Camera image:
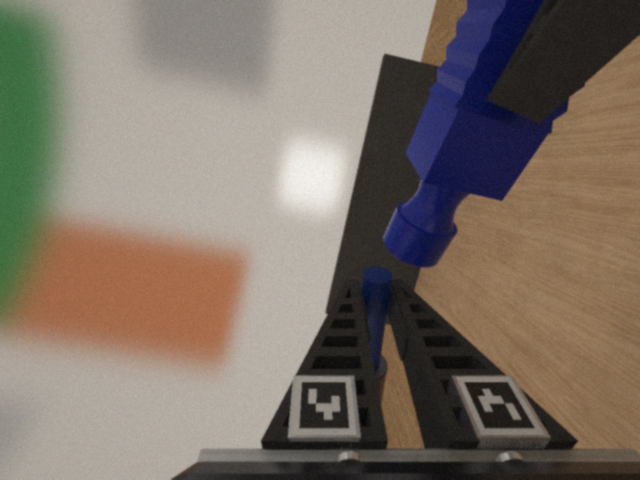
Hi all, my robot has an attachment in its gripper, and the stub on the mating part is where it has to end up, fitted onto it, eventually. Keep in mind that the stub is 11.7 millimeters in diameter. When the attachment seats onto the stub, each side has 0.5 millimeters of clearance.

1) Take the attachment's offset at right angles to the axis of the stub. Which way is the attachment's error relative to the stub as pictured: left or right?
Right
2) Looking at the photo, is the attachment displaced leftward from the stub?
No
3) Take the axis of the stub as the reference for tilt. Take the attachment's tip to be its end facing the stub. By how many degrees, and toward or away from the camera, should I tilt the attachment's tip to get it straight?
4 degrees, toward the camera.
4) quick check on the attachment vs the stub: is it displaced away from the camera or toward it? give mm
away from the camera, 5 mm
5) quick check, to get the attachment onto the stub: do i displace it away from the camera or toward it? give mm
toward the camera, 5 mm
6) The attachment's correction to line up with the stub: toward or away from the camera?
Toward
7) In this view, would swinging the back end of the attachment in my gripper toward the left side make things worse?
No
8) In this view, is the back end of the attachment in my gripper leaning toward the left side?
No
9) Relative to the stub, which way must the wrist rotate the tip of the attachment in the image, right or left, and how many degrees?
Right, 15 degrees
